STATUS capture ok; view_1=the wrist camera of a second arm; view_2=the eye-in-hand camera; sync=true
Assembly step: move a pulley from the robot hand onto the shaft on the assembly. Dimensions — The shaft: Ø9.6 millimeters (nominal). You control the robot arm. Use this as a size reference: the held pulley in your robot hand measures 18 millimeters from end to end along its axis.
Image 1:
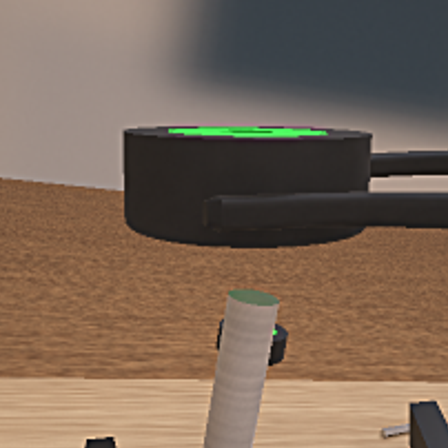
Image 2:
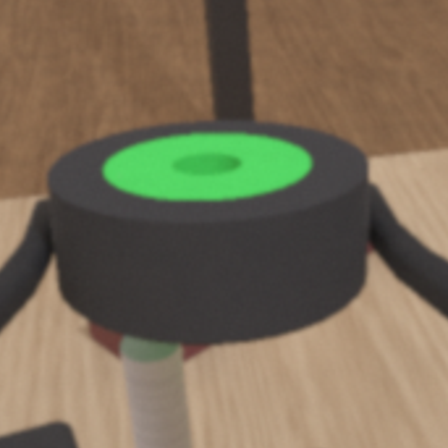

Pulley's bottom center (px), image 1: (246, 223)
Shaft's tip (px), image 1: (253, 297)
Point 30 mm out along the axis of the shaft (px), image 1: (281, 137)
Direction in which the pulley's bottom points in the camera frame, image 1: [-0.01, 0.98, 0.21]
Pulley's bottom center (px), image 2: (211, 274)
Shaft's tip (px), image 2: (150, 343)
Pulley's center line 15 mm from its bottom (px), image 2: (207, 182)
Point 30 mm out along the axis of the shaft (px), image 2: (128, 176)
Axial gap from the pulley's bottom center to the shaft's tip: 11.7 mm
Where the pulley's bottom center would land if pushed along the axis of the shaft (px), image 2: (217, 336)
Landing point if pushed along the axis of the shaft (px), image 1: (236, 279)

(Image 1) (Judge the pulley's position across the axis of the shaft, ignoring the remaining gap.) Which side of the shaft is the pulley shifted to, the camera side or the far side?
The far side, 10.0 mm.

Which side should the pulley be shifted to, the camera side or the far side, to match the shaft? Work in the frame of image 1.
The camera side, 10.0 mm.

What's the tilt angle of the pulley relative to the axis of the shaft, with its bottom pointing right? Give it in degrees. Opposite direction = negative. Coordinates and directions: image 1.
9

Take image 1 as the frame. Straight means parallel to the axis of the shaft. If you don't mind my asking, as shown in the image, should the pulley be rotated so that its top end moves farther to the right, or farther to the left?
Its top end should move 9° farther to the right.

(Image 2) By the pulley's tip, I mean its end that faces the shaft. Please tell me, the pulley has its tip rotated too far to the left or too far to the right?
Too far to the left.

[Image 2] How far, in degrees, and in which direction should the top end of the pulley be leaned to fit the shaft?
3° to the left

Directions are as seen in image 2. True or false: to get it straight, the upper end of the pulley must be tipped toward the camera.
True

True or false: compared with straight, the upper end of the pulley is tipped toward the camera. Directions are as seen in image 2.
False
